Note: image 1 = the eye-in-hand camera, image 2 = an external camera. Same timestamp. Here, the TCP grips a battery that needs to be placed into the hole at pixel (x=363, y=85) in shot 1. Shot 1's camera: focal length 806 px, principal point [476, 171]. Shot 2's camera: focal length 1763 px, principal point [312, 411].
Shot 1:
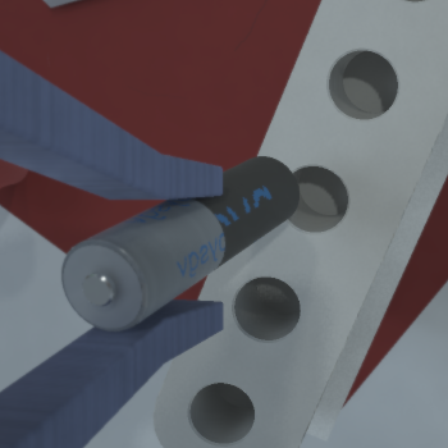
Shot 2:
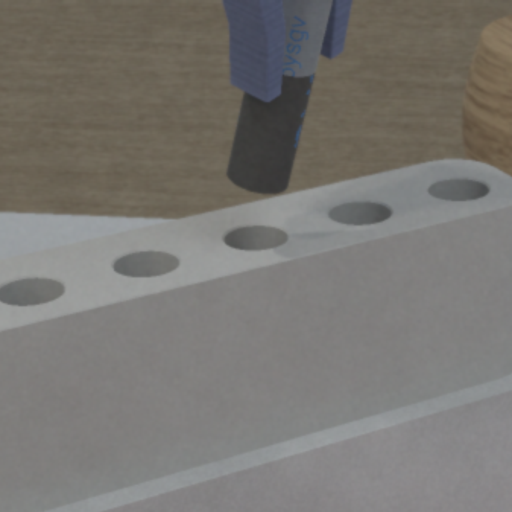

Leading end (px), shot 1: [267, 189]
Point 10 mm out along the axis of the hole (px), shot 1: [356, 87]
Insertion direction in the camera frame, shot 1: [0.00, -0.16, 0.99]
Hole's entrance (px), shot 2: [146, 262]
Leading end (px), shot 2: [257, 180]
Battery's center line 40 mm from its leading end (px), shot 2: [295, 13]
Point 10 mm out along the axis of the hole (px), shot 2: [143, 222]
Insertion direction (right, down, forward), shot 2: [0.03, 0.87, 0.49]
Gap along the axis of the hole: 17.1 mm
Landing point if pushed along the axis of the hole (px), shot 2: [260, 249]
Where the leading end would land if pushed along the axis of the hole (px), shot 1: [287, 176]

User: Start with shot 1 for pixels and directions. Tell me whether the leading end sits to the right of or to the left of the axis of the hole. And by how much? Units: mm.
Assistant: Left, 17.3 mm

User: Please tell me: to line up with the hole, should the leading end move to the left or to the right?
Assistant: Right

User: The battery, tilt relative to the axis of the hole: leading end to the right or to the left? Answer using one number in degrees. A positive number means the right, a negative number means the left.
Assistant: 13

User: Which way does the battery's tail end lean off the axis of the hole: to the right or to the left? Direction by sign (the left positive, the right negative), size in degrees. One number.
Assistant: 13

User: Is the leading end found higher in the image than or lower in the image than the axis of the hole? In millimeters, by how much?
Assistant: Lower, 20.1 mm

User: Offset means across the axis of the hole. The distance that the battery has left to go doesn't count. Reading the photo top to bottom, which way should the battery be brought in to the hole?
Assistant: Toward the top

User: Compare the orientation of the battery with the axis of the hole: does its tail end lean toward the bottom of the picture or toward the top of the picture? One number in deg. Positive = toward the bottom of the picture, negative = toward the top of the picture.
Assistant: 6

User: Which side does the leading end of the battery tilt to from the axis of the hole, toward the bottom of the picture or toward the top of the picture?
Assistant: Up
